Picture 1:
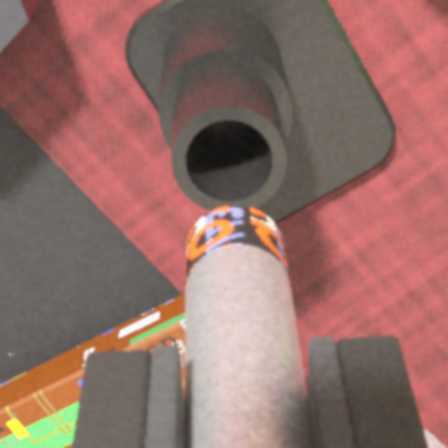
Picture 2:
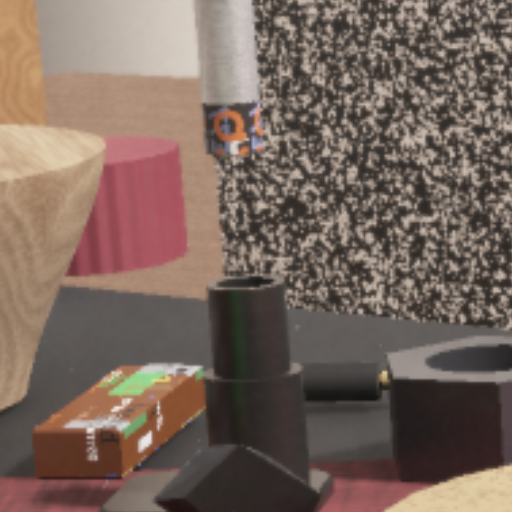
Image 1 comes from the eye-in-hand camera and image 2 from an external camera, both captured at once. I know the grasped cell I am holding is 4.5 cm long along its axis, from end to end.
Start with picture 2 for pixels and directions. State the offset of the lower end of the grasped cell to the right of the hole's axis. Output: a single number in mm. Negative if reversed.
-0.1
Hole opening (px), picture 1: (229, 161)
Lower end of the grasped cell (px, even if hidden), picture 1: (235, 248)
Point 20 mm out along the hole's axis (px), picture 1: (234, 231)
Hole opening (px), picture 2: (245, 282)
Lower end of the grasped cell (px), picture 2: (234, 152)
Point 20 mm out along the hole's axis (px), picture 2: (237, 173)
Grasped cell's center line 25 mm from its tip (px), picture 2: (223, 12)
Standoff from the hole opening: 23.8 mm
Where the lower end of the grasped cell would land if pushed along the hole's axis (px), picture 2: (244, 282)
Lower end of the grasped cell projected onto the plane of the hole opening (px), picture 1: (229, 162)

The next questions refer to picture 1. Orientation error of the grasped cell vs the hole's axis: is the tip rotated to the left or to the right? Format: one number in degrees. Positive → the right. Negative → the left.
0
